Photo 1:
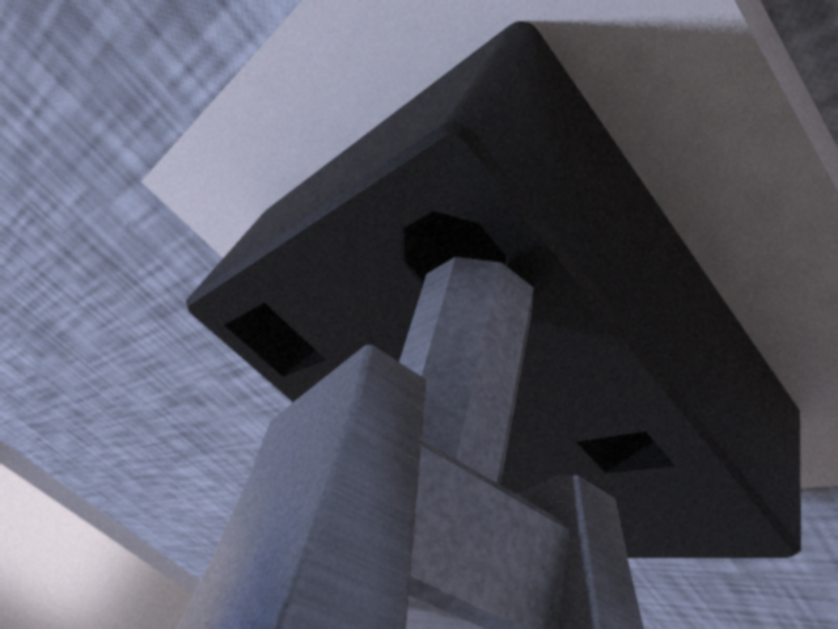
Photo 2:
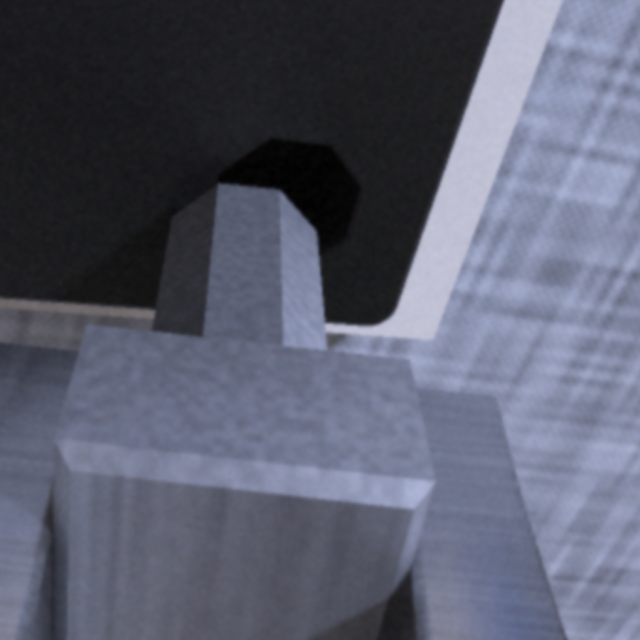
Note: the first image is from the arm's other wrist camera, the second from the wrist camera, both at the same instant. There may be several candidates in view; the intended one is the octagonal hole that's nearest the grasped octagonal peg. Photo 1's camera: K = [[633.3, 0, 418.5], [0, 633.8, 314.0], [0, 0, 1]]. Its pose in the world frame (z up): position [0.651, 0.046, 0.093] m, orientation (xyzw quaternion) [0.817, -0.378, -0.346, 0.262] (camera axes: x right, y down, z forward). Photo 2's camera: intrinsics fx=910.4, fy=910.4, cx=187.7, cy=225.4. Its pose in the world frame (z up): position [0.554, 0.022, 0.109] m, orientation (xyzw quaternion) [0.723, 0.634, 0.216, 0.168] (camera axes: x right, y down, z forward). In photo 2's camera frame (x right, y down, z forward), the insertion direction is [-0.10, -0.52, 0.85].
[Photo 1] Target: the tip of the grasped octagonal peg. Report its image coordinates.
(479, 294)
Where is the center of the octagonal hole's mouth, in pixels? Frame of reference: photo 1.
(452, 259)
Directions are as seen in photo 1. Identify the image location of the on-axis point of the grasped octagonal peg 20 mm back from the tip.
(441, 449)
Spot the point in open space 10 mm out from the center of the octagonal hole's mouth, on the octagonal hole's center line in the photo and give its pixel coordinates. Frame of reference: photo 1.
(422, 316)
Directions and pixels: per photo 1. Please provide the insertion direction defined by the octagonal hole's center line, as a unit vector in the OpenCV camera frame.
[0.37, -0.69, 0.62]
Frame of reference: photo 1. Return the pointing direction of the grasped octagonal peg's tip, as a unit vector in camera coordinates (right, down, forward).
[0.25, -0.79, 0.56]
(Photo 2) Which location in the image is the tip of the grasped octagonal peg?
(241, 249)
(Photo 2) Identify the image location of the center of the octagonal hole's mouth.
(284, 208)
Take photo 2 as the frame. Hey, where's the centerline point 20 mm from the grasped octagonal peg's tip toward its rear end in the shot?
(233, 402)
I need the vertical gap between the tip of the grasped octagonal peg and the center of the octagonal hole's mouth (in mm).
3.4
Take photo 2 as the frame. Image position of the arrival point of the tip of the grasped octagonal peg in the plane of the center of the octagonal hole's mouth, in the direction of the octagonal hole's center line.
(235, 229)
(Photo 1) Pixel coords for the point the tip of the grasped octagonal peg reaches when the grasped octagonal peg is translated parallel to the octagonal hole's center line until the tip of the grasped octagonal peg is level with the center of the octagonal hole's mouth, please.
(488, 276)
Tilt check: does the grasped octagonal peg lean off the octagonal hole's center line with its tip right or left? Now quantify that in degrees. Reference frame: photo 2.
9.1 degrees right
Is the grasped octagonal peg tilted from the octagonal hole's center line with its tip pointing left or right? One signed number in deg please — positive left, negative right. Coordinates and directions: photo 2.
-9.1
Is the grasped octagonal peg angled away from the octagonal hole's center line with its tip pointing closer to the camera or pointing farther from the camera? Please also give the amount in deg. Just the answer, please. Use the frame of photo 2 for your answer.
4.2 degrees farther
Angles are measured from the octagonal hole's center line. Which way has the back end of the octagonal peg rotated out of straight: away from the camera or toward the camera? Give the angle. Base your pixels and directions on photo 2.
Toward the camera, 4.2°
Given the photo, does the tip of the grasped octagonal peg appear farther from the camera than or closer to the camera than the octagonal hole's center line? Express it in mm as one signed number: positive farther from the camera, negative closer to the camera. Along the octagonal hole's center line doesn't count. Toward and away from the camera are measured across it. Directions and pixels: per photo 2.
0.5
